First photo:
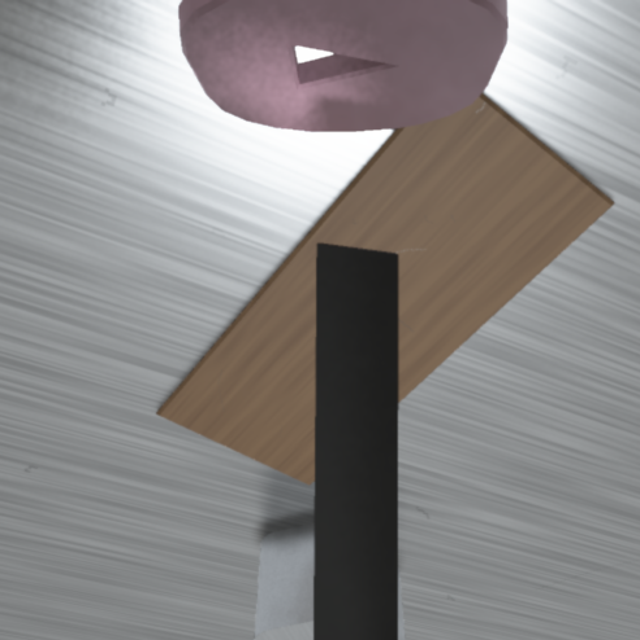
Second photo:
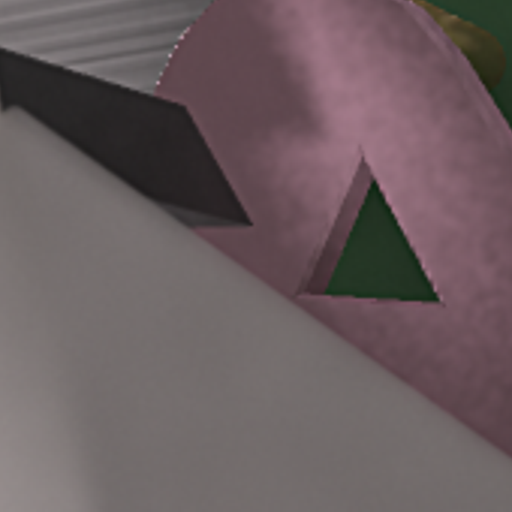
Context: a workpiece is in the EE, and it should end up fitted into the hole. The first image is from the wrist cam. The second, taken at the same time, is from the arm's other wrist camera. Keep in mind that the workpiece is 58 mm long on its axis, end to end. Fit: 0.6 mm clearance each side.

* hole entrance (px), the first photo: (328, 68)
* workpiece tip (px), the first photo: (347, 252)
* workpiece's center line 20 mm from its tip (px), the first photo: (346, 469)
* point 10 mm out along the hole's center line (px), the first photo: (333, 178)
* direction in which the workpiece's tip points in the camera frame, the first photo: [0.00, -1.00, 0.08]
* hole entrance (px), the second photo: (364, 248)
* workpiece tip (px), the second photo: (192, 186)
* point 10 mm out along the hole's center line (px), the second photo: (275, 218)
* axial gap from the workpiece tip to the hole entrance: 17 mm
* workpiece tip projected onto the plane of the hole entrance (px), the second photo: (345, 238)
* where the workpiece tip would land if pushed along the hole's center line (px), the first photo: (338, 72)
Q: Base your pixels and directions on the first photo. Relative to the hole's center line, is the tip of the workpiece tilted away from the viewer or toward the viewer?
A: away
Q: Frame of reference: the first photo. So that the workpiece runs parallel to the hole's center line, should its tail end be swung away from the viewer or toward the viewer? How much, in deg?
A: away, 5.6°
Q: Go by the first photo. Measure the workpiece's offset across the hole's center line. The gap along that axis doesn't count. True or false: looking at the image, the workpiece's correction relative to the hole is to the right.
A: False
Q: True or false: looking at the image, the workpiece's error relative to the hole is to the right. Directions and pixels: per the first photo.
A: True
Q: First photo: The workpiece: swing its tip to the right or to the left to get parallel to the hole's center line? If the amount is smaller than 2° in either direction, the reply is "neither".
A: left
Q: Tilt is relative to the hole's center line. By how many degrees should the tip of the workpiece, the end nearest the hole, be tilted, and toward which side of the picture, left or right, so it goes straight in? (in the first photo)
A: 2.9° to the left
